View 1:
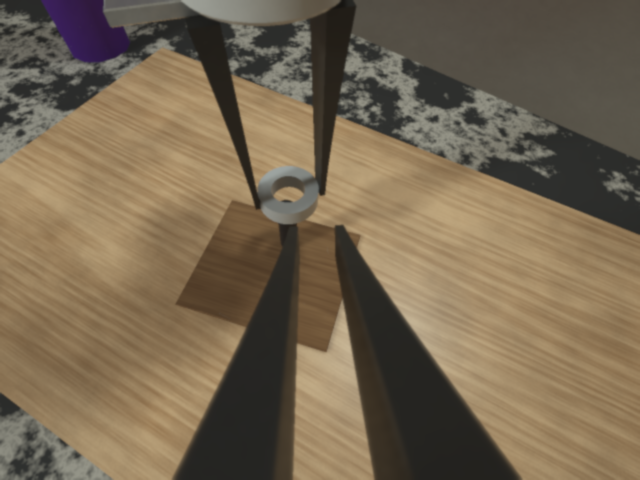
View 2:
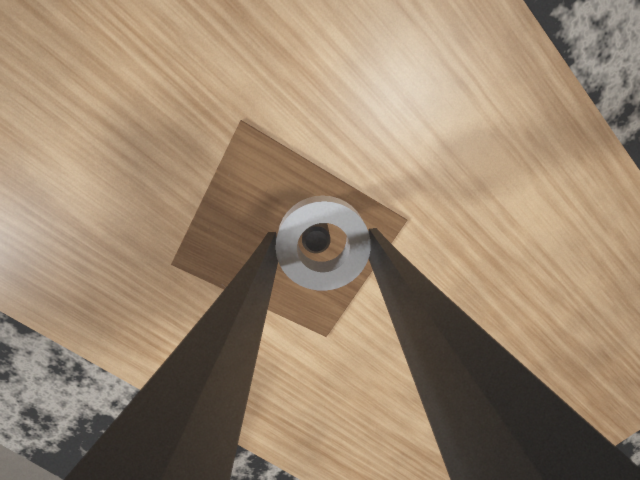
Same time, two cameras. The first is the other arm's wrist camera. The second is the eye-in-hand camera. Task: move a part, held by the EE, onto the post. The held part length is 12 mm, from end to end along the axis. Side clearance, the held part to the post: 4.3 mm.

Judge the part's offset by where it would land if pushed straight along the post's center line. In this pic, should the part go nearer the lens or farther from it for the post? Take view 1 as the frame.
Nearer
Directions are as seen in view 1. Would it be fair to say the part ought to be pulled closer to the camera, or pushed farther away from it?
pulled
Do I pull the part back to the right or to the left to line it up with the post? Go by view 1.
left
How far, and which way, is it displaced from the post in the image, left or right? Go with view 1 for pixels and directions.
2.2 mm right
